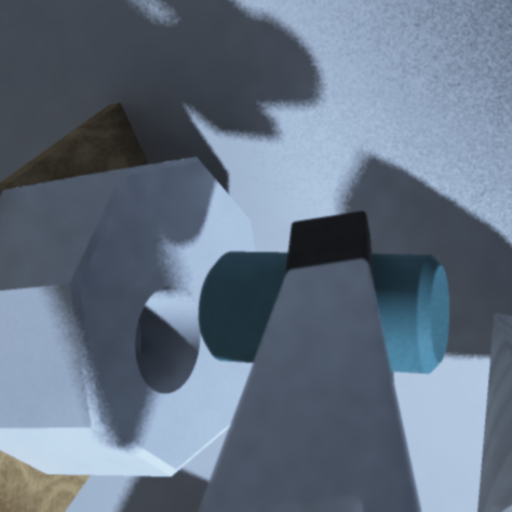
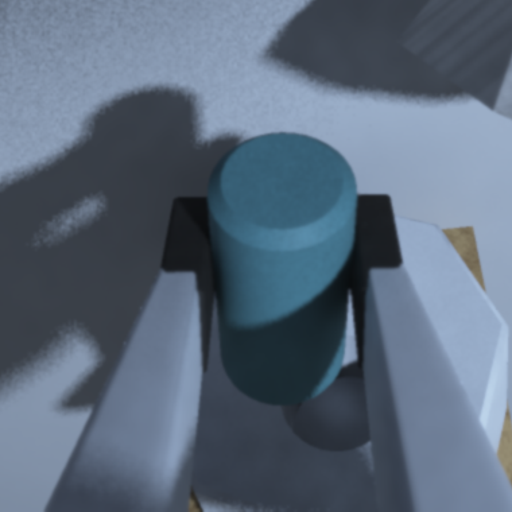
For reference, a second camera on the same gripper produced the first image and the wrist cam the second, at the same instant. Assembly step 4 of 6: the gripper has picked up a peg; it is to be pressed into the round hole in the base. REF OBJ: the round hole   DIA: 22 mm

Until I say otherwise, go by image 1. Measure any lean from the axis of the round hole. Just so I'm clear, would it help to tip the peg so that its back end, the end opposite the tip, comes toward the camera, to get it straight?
Yes

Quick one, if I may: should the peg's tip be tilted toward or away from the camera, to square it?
Away

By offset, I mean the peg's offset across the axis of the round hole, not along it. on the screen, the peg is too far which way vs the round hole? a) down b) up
b

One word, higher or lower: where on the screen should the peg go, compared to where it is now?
lower

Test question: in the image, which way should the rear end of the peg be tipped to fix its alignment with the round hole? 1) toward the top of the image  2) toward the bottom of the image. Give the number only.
1

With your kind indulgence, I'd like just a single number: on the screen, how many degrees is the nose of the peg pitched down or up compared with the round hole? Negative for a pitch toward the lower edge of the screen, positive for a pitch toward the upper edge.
+6°

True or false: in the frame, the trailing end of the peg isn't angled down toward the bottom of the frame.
False

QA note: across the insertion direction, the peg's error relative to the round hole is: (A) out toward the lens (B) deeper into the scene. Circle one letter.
A
